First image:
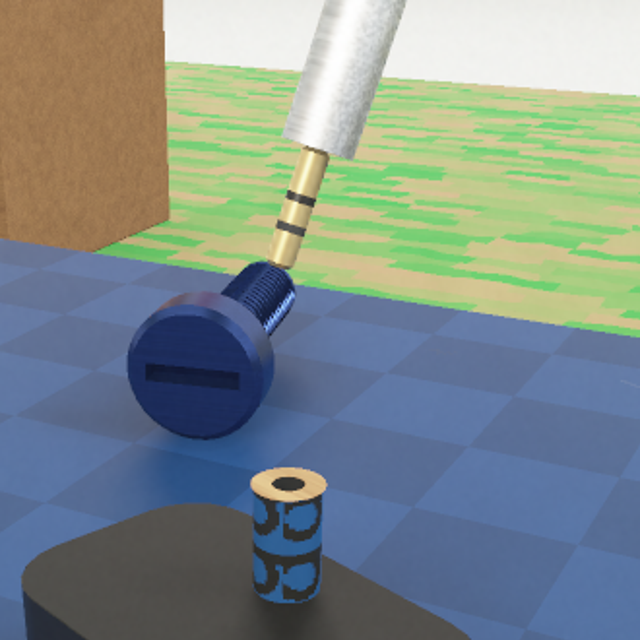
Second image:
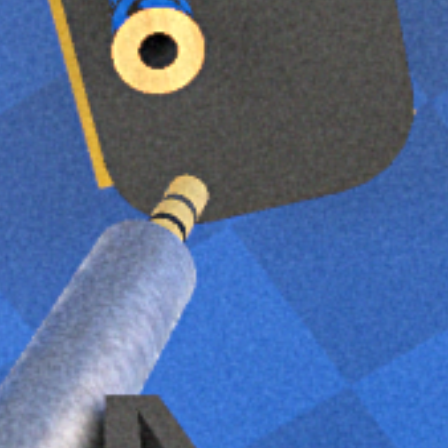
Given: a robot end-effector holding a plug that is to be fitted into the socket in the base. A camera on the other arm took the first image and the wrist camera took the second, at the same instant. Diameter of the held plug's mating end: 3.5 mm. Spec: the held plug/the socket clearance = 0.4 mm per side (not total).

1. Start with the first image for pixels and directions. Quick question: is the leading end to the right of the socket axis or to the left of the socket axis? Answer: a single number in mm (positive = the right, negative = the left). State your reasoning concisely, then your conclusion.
Leading end at (278, 266), socket at (288, 484)
Gap along the axis ≈ 27.7 mm
Pushed straight in, it lands at (275, 478)
Its miss has a component of 12.8 px to the left
Scale that way ≈ 7.84 px/mm
Offset = 12.8 / 7.84 = 1.6 mm
Final answer: -1.6
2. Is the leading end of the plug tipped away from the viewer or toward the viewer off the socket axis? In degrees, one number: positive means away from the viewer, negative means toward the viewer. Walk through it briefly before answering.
If it were straight, the plug would be seen about 74° from end-on
It's seen about 85° from end-on
Its tail end leans 85 - 74 = 11° away from the viewer, so its leading end points toward the viewer
Final answer: -11
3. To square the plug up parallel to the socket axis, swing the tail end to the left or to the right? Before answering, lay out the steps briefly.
Leading end at (278, 266)
20 mm back along its center line: (334, 96)
If it were straight, that would be at (280, 89)
The difference has a component of 54.8 px to the right
At about 8.96 px/mm, that's 54.8 / 8.96 = 6.1 mm
Its tail end leans asin(6.1 / 20) = 18° that way, so its leading end points to the left
Final answer: Left
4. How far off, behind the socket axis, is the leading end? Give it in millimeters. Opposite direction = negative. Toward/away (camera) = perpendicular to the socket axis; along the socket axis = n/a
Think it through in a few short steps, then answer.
The first image: leading end at (278, 266), socket at (288, 484)
The second image: leading end at (190, 190), socket at (158, 50)
Let g be the gap along the axis, d the offset away from the first image's camera, and s the offset to the right in the first image
s ≈ -1.6 mm
In the first image it looks 25.6 mm out along the axis: 0.9 g + 0.44 d = 25.6
In the second image it looks 0.2 mm across the axis (right is positive): -0.65 d - 0.76 s = 0.2
Solving: g = 27.7 mm, d = 1.6 mm
Final answer: 1.6
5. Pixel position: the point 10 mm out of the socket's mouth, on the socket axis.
(289, 411)
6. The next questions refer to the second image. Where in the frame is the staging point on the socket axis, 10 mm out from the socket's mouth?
(166, 88)
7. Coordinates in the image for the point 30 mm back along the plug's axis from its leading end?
(79, 376)
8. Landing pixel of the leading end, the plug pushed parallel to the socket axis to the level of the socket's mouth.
(164, 69)
